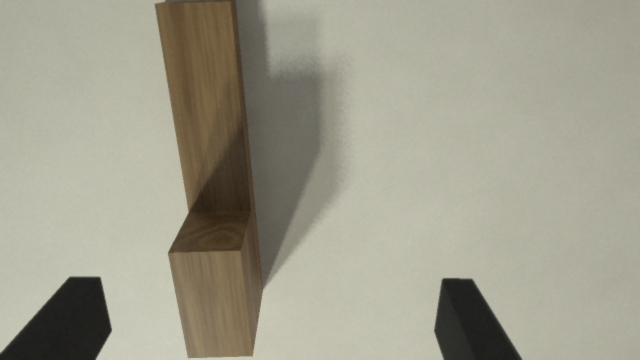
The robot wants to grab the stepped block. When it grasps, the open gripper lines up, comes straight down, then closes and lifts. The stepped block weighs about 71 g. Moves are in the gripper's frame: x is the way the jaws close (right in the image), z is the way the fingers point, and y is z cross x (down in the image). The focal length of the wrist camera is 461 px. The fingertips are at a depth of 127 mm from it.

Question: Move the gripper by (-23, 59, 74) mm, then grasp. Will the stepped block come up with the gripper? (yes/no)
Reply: yes
